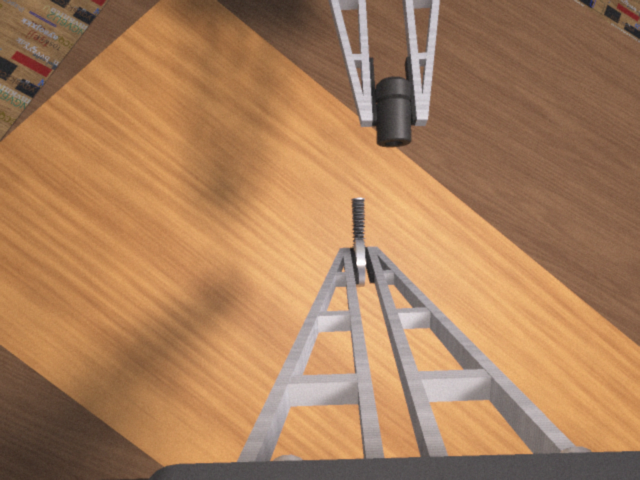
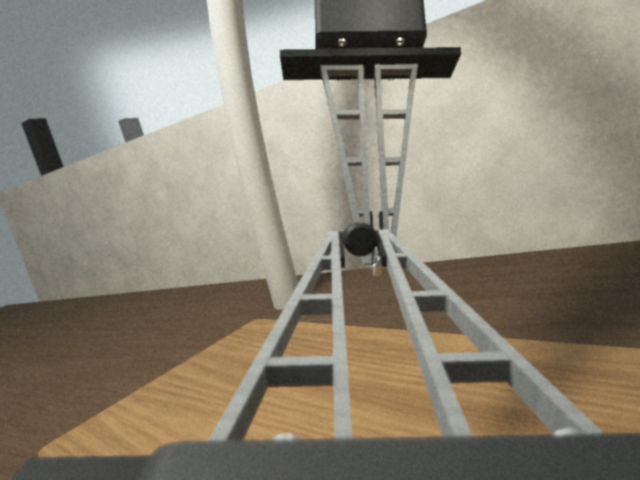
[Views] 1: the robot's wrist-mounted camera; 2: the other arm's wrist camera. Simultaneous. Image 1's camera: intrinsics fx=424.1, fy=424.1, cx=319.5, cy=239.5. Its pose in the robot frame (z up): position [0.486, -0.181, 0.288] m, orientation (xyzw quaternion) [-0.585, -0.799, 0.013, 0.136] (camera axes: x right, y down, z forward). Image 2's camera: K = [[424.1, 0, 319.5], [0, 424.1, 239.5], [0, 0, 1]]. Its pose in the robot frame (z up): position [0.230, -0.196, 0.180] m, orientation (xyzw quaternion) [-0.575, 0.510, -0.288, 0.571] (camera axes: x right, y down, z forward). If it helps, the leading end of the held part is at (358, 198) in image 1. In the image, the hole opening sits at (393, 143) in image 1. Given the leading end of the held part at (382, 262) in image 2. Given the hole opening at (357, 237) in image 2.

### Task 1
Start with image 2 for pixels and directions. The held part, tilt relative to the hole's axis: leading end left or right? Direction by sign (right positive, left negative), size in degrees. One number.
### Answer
0
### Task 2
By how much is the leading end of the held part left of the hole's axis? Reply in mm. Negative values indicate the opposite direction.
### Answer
-13.5
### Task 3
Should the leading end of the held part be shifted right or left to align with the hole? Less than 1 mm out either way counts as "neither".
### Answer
left
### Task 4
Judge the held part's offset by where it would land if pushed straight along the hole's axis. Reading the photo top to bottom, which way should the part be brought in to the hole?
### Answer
Toward the top
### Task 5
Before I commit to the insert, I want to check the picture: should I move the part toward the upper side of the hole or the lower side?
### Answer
Move it toward the upper side in the picture.
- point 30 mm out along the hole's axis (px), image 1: (395, 221)
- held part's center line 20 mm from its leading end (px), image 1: (358, 246)
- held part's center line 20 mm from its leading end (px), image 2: (378, 258)
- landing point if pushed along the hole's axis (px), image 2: (388, 266)
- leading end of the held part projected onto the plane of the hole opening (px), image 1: (357, 151)
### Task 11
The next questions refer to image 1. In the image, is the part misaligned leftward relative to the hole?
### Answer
Yes
